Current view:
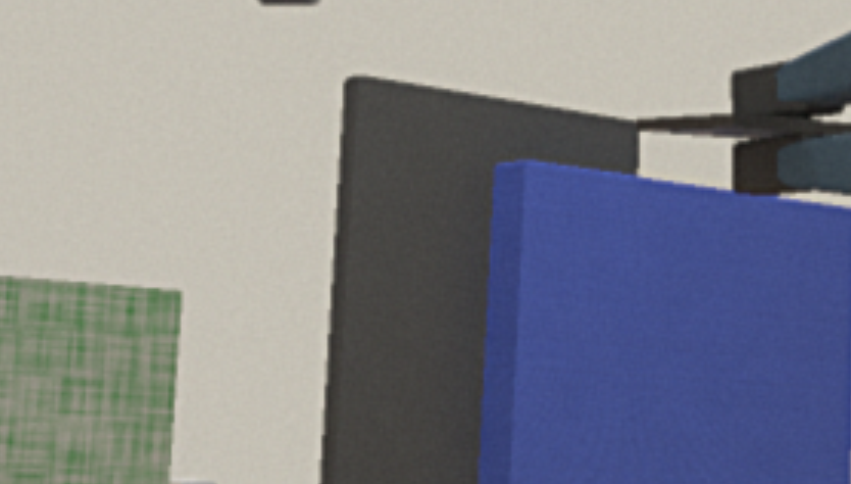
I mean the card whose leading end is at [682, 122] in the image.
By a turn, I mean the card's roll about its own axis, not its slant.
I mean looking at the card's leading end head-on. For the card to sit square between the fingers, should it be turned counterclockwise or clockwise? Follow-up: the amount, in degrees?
4° counterclockwise
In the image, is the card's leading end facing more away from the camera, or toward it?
Toward
